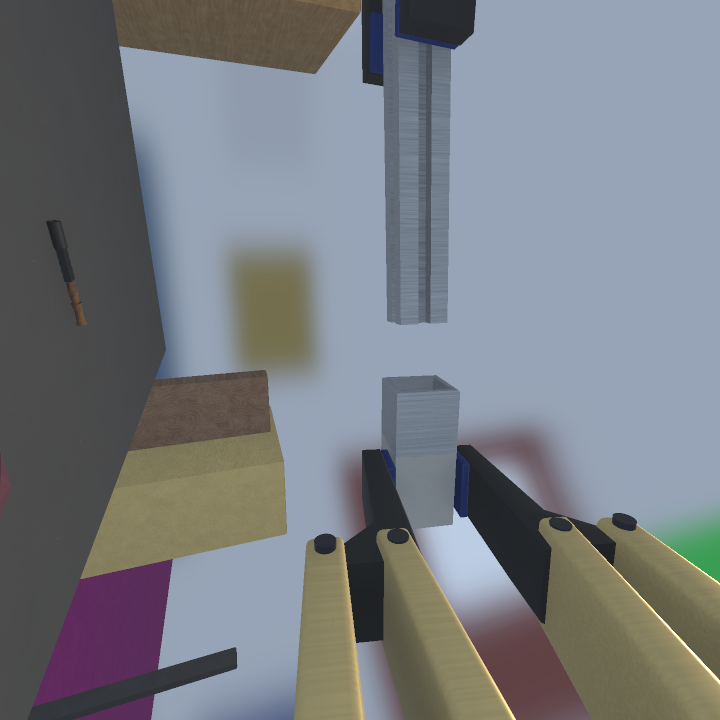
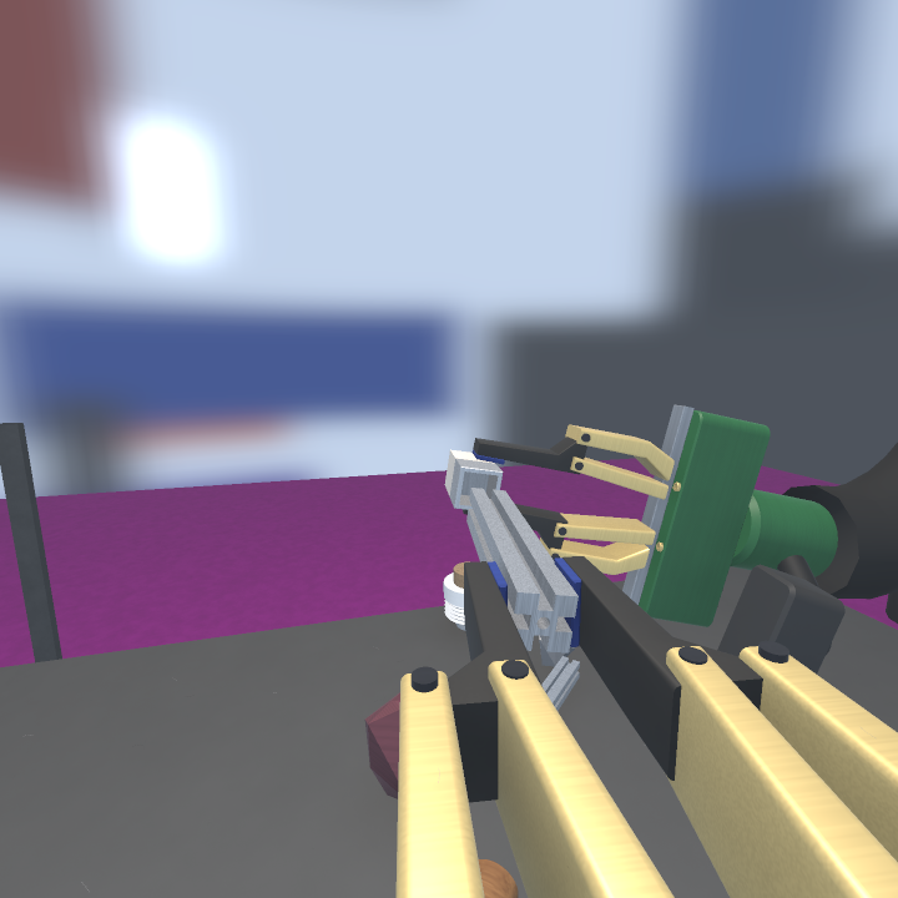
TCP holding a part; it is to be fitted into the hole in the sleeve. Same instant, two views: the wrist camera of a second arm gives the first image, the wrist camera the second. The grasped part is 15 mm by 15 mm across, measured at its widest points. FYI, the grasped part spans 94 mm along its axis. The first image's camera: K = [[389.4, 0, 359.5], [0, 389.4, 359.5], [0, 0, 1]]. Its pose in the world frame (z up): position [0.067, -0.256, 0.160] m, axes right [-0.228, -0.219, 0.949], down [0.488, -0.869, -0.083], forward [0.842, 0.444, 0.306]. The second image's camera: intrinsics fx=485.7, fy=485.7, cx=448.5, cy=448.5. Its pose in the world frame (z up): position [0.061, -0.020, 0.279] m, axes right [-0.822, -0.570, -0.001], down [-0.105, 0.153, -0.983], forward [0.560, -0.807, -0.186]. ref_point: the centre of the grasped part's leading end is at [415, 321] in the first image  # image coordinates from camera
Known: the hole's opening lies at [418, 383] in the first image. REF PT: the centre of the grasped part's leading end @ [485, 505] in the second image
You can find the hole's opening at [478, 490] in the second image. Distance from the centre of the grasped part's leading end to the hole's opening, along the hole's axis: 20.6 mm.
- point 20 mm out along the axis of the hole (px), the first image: [420, 323]
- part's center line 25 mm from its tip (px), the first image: [415, 241]
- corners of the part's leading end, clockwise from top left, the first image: [387, 321], [429, 319], [447, 322], [400, 325]
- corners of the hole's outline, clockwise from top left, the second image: [464, 471], [498, 475], [492, 508], [459, 504]
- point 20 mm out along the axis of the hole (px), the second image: [486, 501]
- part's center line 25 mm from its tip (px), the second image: [495, 525]
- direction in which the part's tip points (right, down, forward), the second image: [-0.07, -0.19, 0.98]
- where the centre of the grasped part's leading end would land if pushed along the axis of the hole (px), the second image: [478, 493]
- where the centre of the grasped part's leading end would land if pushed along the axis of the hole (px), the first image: [414, 383]

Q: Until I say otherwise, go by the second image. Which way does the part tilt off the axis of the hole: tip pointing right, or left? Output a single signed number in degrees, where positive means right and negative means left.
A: 2

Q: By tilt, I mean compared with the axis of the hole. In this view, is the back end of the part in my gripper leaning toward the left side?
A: Yes

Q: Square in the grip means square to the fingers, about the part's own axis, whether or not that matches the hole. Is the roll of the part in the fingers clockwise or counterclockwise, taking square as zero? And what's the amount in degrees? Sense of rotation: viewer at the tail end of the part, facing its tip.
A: 7 degrees clockwise

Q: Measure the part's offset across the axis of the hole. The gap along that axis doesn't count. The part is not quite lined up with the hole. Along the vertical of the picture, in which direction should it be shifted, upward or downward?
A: Upward

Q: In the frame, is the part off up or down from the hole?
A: down

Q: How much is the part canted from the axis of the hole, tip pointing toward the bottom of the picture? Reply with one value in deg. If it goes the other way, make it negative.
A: -1

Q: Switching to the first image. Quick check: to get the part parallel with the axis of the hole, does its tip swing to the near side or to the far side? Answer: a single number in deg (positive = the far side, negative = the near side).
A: 1

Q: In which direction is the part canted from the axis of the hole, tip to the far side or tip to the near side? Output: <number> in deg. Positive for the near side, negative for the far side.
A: 1
